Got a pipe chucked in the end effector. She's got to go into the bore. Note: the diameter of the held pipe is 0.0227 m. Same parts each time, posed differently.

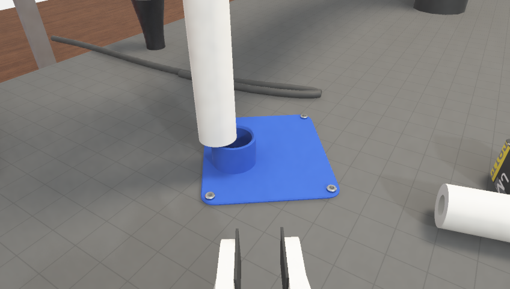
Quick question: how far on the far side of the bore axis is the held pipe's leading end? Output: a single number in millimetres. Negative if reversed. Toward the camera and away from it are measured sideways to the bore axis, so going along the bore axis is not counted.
-2.2
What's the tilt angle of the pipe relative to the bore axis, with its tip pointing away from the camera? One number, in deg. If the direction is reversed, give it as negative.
-5
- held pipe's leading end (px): (217, 137)
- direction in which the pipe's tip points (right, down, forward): [0.02, 0.86, 0.50]

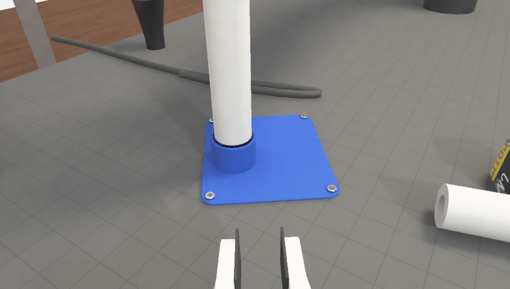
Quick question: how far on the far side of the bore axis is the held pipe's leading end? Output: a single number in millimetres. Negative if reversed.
0.0
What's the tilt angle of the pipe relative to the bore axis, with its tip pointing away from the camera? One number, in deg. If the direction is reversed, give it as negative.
0
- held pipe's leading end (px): (233, 134)
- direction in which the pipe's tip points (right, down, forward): [0.01, 0.82, 0.57]

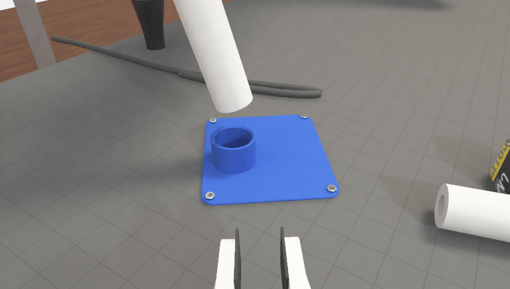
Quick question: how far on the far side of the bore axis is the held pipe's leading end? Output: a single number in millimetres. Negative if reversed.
3.9
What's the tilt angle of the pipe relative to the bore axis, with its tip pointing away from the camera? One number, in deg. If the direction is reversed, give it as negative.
-2
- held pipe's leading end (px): (234, 102)
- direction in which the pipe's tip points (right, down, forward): [0.28, 0.80, 0.54]

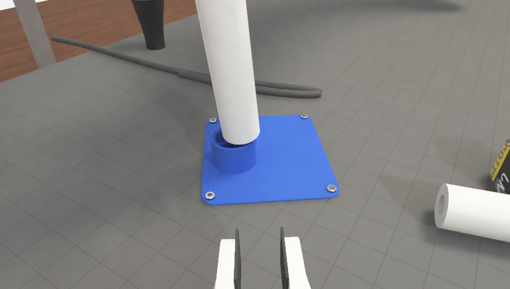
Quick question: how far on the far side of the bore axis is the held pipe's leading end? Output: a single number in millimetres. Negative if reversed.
-1.2
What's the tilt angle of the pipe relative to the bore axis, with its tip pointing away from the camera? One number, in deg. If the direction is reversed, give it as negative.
8
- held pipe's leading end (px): (241, 131)
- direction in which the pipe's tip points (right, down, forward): [0.09, 0.73, 0.68]
